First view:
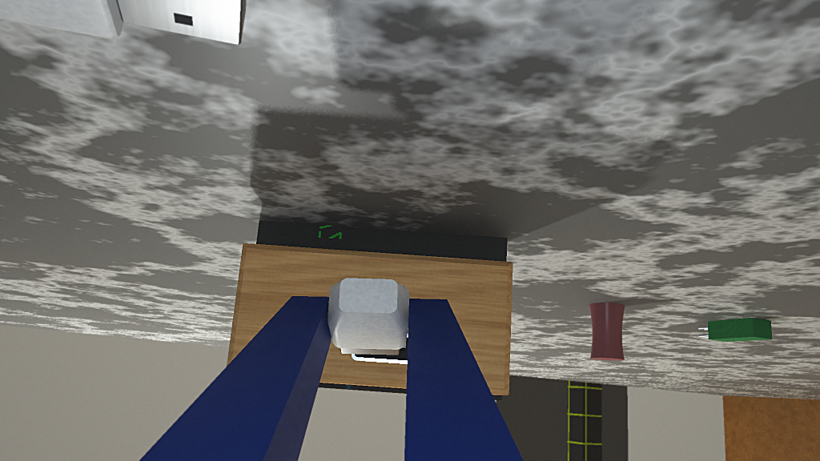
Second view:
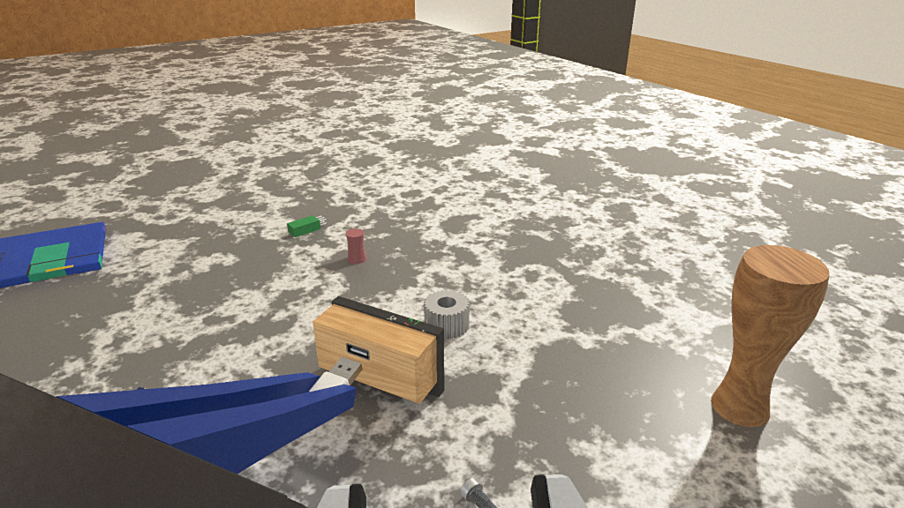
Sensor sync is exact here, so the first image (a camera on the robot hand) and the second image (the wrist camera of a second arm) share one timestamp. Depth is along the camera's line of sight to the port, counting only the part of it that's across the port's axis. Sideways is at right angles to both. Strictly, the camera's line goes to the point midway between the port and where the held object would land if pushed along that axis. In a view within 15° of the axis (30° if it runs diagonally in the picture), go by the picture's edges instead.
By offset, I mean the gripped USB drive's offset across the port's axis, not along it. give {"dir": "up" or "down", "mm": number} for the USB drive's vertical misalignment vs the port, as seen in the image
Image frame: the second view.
{"dir": "down", "mm": 2.0}
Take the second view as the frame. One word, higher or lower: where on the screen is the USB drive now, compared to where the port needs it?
lower
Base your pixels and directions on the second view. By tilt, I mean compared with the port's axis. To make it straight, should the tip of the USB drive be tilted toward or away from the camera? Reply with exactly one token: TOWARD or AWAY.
AWAY
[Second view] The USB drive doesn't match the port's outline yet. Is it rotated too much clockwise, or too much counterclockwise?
It's rotated too much counterclockwise.
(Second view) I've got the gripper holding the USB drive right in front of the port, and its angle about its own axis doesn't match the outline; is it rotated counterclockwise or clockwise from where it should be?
It's rotated 3° counterclockwise from where it should be.
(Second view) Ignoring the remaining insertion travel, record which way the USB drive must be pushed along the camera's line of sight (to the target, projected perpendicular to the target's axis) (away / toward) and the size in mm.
Away, 1.7 mm
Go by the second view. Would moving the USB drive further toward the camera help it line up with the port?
No
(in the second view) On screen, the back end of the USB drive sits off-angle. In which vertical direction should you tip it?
Up
